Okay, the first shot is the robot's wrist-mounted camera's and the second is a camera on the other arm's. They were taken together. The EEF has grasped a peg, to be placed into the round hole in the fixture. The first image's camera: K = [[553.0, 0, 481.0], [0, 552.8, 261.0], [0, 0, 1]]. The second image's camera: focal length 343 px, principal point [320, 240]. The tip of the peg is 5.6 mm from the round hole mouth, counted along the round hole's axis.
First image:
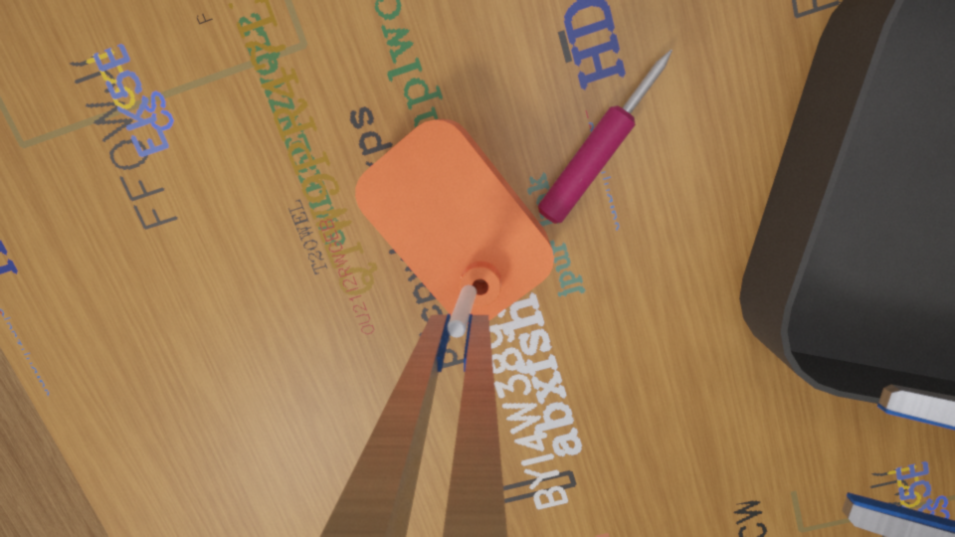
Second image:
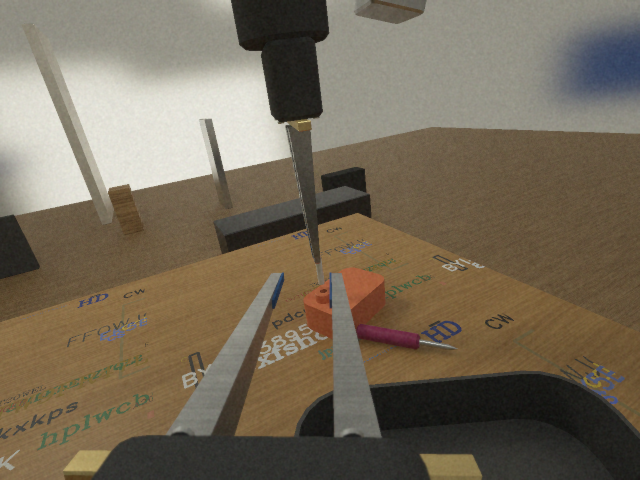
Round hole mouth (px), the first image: [480, 287]
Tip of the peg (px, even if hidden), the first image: [468, 291]
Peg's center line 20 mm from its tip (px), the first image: [462, 310]
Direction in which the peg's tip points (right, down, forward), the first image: [0.09, -0.26, 0.96]
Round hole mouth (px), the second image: [323, 291]
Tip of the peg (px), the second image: [321, 283]
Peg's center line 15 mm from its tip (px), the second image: [319, 269]
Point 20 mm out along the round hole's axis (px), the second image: [320, 272]
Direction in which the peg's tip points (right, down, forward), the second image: [0.13, 0.93, 0.35]
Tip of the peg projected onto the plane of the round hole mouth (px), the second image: [322, 288]
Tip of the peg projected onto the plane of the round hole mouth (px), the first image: [469, 287]
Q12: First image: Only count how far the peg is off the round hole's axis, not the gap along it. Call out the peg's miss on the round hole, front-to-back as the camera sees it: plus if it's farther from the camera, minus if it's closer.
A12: +0.9 mm
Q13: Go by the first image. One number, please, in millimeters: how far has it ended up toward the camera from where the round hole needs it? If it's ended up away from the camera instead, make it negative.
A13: -0.9 mm
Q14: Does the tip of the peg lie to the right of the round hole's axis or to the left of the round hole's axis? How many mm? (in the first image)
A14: 4.0 mm left
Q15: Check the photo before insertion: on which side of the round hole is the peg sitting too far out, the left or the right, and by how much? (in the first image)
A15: The left, 4.0 mm
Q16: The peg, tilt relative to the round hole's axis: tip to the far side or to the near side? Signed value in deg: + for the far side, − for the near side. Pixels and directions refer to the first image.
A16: 0
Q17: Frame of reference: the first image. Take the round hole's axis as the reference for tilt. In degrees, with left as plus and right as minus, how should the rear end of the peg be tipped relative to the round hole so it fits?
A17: -3°
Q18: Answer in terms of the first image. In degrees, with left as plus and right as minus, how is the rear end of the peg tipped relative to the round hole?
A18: +3°
